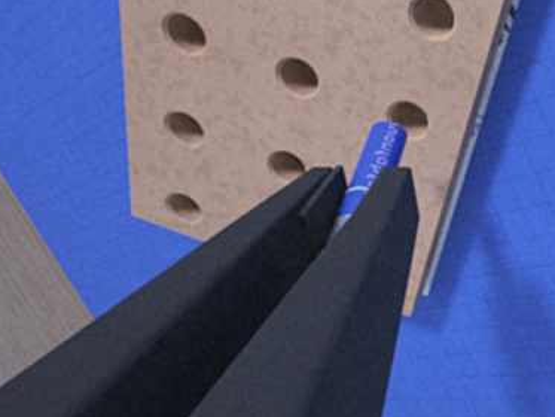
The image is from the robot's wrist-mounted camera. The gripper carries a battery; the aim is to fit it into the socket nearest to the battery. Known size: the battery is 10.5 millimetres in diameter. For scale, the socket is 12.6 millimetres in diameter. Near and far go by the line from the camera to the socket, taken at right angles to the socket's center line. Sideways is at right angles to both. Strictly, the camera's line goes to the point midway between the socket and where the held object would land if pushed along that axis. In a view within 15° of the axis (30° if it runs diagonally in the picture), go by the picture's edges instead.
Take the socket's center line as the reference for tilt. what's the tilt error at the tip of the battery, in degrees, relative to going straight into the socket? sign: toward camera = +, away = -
+10°
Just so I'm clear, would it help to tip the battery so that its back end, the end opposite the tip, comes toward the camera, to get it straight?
Yes
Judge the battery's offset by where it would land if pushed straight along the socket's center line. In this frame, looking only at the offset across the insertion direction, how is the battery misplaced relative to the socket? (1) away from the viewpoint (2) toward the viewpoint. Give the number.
2
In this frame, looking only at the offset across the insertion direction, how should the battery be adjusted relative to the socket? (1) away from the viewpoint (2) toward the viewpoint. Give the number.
1
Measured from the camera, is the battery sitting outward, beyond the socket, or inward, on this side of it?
Inward
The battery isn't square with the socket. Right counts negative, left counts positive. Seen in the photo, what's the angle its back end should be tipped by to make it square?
18°
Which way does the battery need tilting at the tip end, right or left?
Right
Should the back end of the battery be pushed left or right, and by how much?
Left, 18°
